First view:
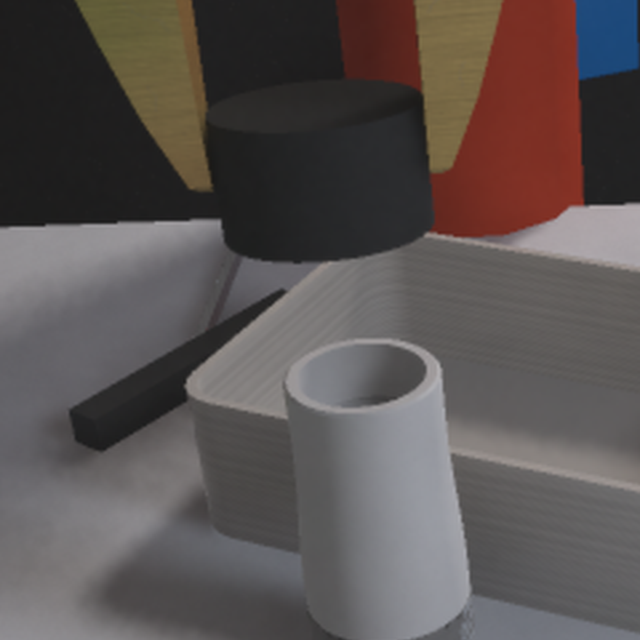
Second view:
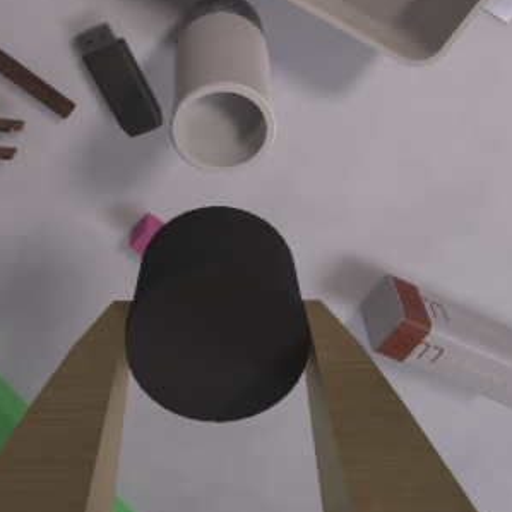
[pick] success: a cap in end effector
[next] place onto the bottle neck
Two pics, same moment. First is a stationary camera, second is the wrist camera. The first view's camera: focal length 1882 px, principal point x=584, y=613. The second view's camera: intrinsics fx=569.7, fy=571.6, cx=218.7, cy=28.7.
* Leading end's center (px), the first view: x=330, y=230
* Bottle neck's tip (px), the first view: x=361, y=374
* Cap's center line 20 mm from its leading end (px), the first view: x=315, y=113
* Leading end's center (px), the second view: x=217, y=275
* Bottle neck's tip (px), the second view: x=223, y=130
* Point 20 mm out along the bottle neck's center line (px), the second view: x=224, y=173
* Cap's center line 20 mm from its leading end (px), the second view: x=217, y=341
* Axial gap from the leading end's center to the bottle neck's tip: 37.4 mm
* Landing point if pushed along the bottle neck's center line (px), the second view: x=216, y=177
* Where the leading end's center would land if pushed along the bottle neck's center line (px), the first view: x=353, y=417
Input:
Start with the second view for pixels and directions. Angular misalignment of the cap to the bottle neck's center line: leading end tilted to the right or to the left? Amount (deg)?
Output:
0 degrees
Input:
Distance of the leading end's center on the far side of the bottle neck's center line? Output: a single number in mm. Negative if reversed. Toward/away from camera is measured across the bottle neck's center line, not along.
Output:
15.9
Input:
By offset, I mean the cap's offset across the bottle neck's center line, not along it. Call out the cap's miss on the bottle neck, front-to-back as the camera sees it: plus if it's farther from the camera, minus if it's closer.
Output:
+15.9 mm
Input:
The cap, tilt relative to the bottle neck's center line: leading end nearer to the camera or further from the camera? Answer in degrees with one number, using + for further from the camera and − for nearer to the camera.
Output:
8
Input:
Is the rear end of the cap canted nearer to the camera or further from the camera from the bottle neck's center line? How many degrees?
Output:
Nearer, 8 degrees
